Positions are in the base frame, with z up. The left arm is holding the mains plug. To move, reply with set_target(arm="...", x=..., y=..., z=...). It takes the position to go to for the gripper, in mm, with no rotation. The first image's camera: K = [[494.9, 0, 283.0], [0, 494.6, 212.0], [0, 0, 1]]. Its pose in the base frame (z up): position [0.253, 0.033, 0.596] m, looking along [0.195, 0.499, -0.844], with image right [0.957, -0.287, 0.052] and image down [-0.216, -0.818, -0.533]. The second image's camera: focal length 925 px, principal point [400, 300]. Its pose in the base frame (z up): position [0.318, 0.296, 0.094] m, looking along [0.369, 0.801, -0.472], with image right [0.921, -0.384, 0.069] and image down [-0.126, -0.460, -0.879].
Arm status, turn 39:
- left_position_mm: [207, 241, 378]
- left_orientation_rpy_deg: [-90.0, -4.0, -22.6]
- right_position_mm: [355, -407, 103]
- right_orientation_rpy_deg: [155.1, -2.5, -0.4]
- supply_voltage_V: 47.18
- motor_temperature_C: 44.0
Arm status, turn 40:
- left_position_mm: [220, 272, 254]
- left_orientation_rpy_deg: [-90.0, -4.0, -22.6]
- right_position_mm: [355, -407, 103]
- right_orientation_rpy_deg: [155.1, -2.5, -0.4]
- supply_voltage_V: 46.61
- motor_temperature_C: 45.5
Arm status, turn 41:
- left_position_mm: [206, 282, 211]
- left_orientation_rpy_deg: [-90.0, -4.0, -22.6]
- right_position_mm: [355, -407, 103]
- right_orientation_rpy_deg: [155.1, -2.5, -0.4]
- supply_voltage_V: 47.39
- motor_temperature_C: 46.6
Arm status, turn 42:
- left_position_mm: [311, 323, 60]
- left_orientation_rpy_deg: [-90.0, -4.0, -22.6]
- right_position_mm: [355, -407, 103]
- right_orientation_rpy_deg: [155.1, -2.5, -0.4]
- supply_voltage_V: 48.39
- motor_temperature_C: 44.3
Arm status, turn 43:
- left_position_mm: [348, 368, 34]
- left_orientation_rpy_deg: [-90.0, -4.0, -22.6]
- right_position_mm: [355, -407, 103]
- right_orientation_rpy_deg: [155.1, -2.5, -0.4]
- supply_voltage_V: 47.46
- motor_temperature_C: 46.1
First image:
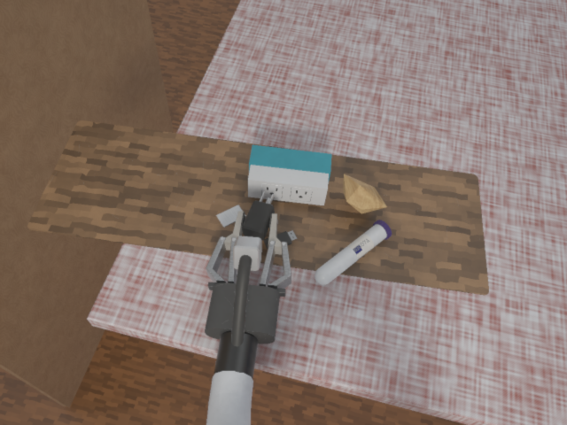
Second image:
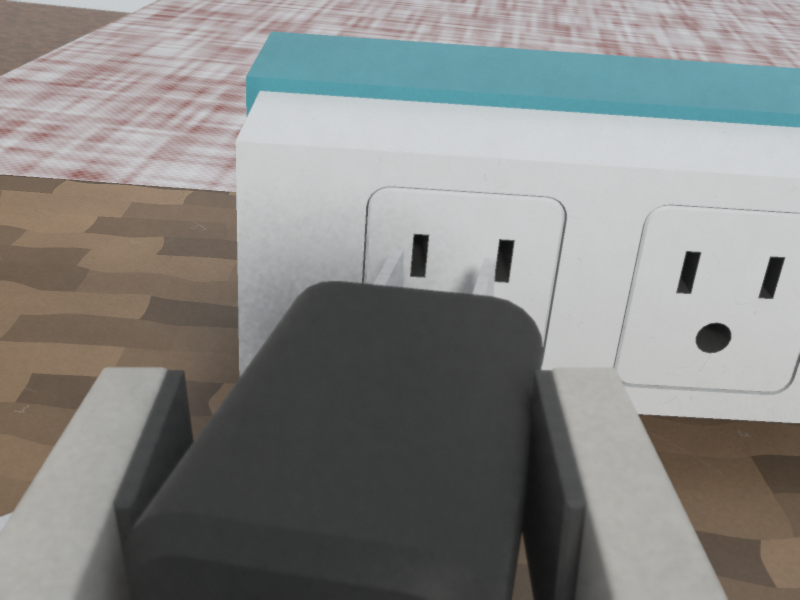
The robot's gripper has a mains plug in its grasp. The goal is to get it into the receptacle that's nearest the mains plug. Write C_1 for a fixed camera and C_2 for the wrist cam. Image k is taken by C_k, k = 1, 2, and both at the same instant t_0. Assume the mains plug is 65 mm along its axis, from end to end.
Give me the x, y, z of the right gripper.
[355, -407, 103]
